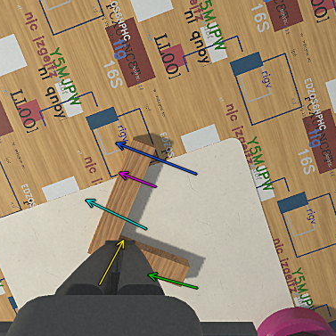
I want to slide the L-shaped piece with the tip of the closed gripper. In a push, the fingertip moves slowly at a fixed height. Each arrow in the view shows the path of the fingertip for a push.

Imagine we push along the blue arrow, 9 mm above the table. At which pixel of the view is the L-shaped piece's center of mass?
(132, 223)

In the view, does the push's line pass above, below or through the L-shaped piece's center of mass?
Above it

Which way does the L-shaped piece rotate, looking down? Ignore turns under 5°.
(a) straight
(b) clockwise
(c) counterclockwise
c
